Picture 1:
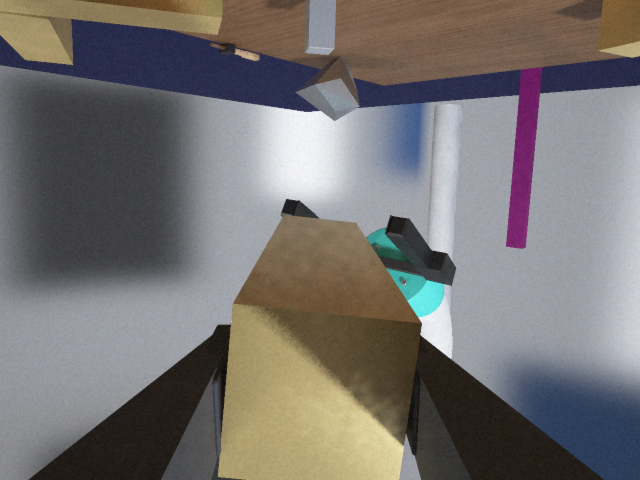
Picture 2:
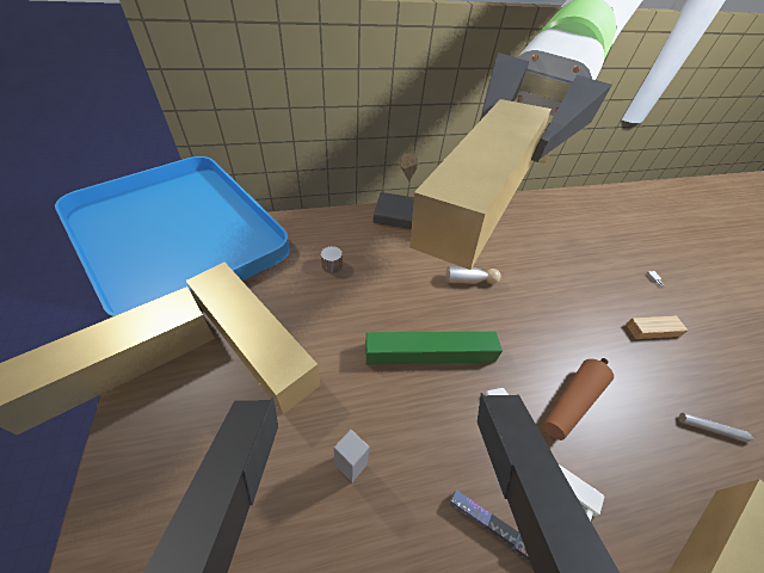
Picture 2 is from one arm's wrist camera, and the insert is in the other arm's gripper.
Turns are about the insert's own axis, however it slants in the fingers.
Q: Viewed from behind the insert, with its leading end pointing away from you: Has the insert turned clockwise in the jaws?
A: Yes
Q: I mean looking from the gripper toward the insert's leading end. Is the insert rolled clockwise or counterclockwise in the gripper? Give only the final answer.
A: Clockwise
